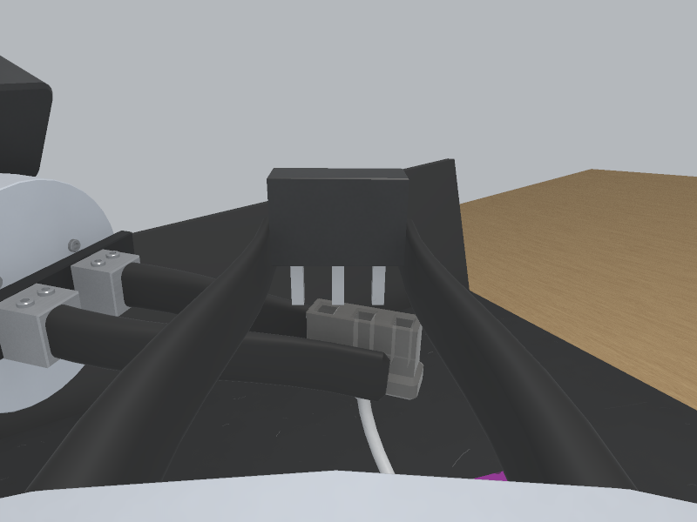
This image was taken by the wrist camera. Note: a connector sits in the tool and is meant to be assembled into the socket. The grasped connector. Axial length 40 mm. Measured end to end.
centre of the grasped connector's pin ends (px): (338, 302)
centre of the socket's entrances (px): (364, 314)
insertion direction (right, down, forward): [-0.02, 0.92, 0.38]
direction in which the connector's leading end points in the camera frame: [-0.01, 0.93, 0.38]
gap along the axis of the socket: 3.0 mm
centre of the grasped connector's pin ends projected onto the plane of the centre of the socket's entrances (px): (337, 310)
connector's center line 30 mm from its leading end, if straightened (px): (338, 206)
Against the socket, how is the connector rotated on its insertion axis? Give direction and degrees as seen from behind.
Anticlockwise 19°
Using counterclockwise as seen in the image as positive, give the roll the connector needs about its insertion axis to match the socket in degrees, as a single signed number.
-19
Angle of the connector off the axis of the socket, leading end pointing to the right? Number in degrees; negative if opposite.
0
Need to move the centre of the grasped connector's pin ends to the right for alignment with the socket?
yes
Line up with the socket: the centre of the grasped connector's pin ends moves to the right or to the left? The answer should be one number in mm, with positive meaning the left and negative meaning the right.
-8.1
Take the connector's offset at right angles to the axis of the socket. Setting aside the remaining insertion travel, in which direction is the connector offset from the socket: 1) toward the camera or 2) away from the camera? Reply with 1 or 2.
2
